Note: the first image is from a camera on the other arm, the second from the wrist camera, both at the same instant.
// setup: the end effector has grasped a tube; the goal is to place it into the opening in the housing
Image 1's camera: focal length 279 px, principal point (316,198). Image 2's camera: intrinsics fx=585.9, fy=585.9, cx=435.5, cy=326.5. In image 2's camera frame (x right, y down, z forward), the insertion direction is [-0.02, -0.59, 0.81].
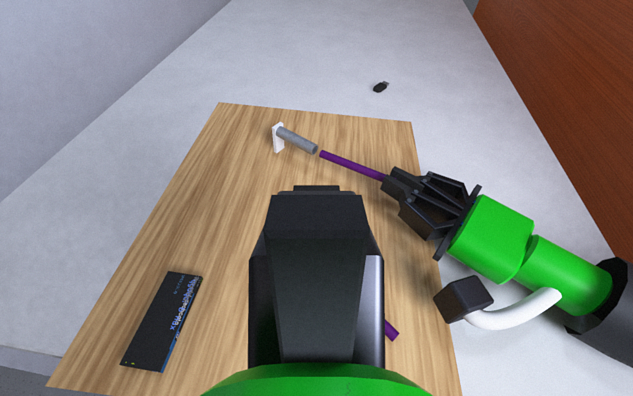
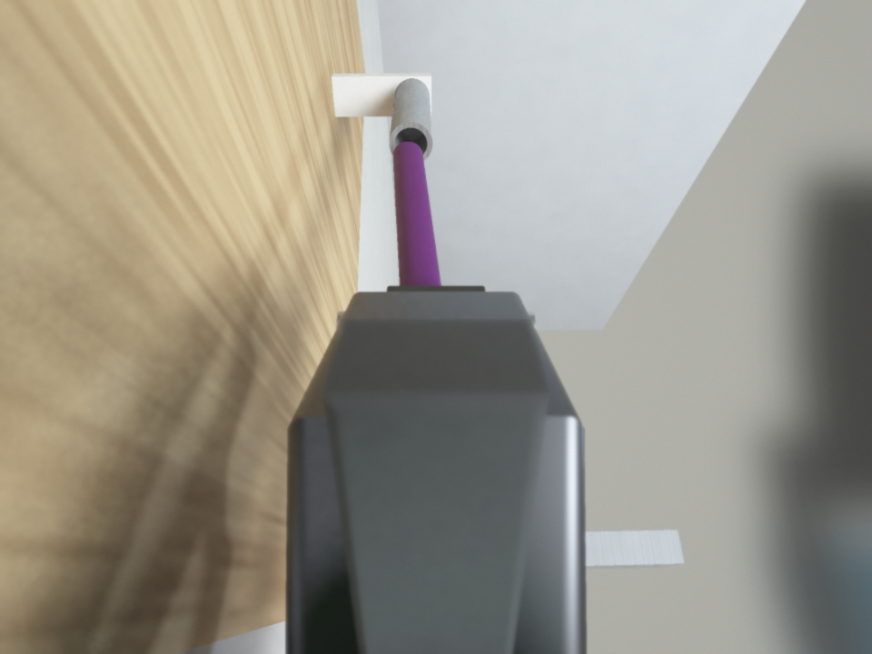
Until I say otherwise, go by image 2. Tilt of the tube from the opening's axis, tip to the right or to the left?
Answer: left
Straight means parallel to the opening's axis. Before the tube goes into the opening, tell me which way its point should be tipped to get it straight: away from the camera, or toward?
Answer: Away
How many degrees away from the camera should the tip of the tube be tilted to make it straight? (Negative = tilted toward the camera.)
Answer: 5°
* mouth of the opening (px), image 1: (314,150)
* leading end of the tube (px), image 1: (321,153)
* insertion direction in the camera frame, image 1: [-0.80, -0.48, 0.35]
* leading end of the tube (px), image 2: (407,156)
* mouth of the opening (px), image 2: (410,144)
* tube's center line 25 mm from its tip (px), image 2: (411,194)
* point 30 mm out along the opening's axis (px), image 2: (409,179)
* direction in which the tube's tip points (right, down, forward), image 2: [-0.08, -0.66, 0.75]
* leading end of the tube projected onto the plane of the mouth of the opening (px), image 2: (408,146)
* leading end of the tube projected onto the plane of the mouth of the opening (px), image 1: (315,150)
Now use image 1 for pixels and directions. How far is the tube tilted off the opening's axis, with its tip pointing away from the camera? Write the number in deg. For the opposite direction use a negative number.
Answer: -1
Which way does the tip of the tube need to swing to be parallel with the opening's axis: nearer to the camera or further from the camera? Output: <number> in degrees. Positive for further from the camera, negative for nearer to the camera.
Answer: +1
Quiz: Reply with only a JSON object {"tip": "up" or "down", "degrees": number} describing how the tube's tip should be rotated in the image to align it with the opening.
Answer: {"tip": "up", "degrees": 6}
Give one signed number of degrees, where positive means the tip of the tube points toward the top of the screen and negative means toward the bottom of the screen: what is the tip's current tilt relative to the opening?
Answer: -6
